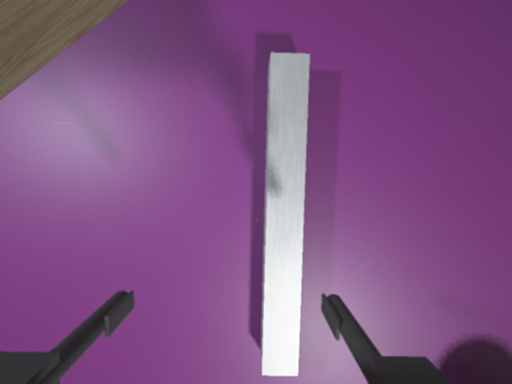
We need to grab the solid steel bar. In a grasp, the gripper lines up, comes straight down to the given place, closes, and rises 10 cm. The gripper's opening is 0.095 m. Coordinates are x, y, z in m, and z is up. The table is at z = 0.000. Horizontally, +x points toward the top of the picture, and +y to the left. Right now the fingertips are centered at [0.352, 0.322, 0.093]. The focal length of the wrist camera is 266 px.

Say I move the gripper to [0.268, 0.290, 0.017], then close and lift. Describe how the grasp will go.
It swings in the fingers, since they grip too far from its center of mass.
